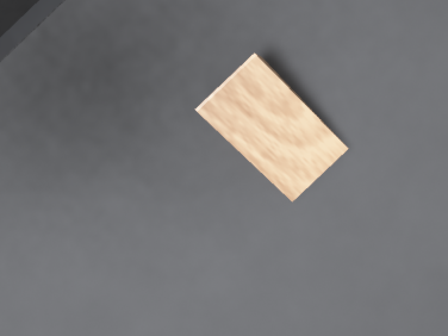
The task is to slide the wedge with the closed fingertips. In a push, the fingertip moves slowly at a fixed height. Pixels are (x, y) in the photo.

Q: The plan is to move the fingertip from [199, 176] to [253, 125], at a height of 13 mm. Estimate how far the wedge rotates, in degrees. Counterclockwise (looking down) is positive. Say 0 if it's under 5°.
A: 0
